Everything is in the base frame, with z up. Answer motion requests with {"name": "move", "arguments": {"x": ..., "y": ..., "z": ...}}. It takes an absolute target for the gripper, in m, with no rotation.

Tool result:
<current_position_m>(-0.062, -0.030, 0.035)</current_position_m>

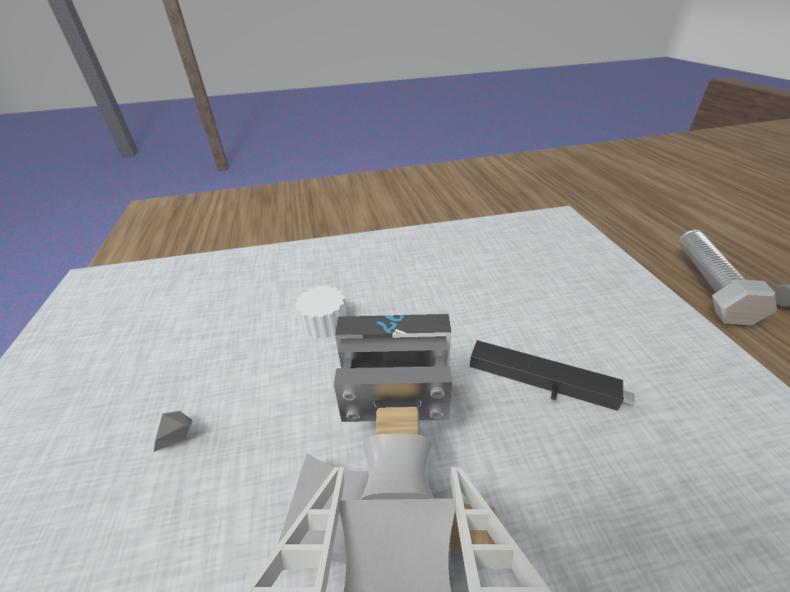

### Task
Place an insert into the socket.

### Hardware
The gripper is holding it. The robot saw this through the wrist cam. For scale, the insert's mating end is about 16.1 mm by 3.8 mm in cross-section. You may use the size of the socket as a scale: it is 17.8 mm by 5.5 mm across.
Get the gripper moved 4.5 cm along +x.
{"name": "move", "arguments": {"x": -0.017, "y": -0.030, "z": 0.035}}
